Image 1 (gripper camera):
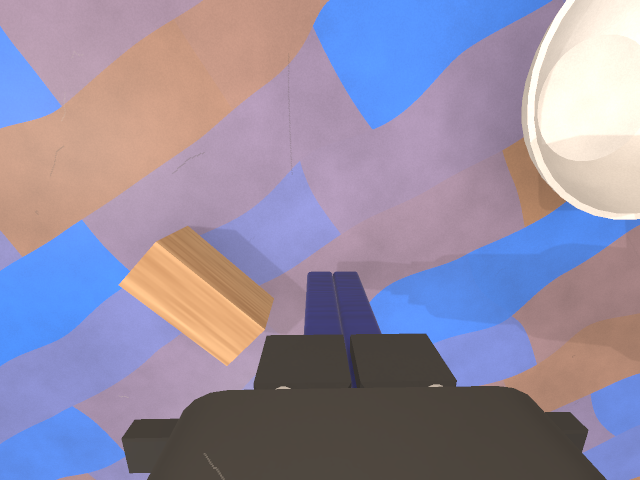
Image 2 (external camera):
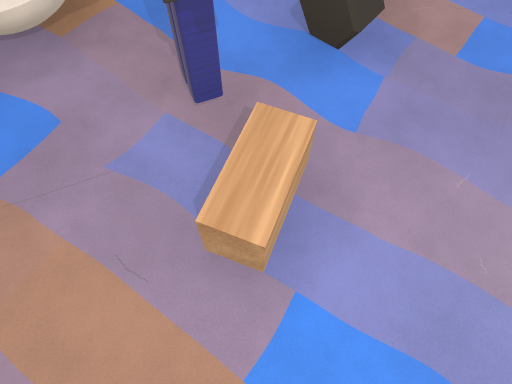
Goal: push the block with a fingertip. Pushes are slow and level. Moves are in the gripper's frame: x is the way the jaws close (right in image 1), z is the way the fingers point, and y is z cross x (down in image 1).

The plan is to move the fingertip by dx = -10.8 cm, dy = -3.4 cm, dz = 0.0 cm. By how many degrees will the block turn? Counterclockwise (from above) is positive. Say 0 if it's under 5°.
18
